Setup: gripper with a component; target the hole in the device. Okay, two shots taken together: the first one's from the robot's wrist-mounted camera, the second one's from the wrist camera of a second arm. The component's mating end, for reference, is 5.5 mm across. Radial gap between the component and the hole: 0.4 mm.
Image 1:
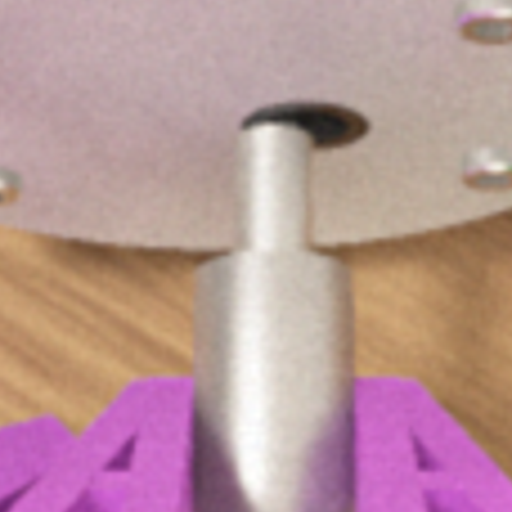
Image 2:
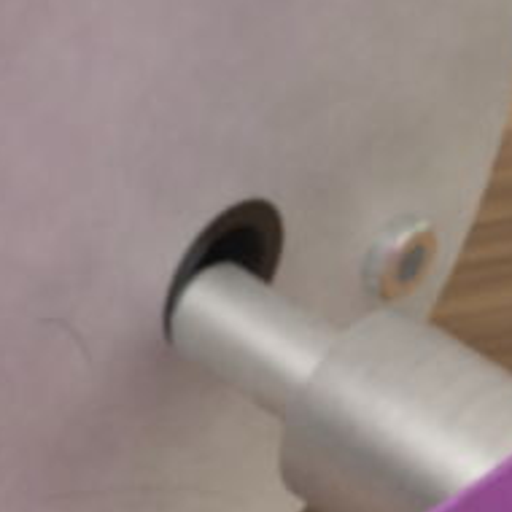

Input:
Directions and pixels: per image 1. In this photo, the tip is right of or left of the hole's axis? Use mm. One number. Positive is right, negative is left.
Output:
-2.3

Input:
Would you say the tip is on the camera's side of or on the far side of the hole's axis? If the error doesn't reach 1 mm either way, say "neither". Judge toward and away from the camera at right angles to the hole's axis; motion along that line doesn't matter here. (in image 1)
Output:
neither

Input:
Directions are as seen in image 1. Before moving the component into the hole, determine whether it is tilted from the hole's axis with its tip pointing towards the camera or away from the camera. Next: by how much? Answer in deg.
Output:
0.0 degrees
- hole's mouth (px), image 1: (305, 126)
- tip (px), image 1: (273, 130)
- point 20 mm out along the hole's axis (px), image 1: (307, 399)
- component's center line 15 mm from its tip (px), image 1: (273, 332)
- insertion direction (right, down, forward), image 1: [0.00, -0.91, 0.42]
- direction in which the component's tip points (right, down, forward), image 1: [0.00, -0.91, 0.42]
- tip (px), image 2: (196, 302)
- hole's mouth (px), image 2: (224, 276)
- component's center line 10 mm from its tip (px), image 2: (337, 393)
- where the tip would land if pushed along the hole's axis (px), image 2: (194, 301)
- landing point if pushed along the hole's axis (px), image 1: (273, 128)
